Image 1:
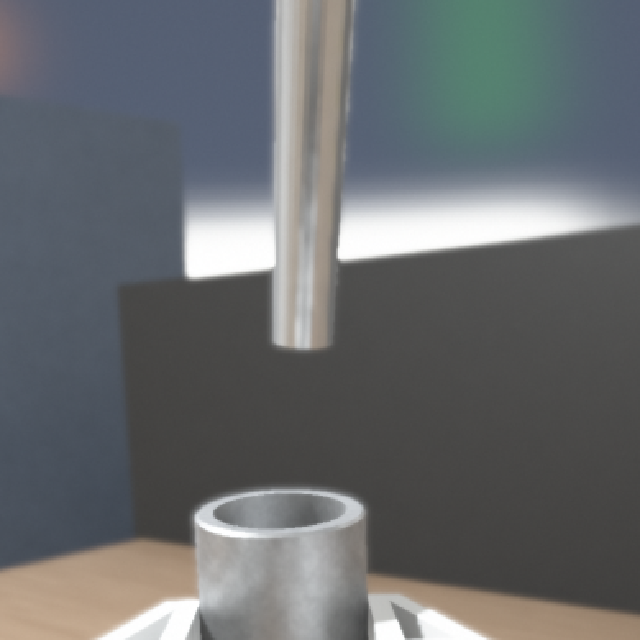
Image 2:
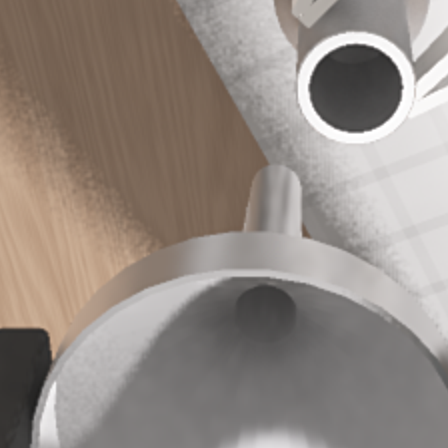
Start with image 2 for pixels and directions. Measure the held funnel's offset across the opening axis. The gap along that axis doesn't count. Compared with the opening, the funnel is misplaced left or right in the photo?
Left
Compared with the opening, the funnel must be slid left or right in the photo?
Right
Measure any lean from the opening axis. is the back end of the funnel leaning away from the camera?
no
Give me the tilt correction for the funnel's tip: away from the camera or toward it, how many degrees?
Toward the camera, 5.9°
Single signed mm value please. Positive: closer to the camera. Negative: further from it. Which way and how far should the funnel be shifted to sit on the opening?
10
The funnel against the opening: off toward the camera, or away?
away
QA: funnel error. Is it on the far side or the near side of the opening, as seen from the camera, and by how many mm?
Far side, 10 mm
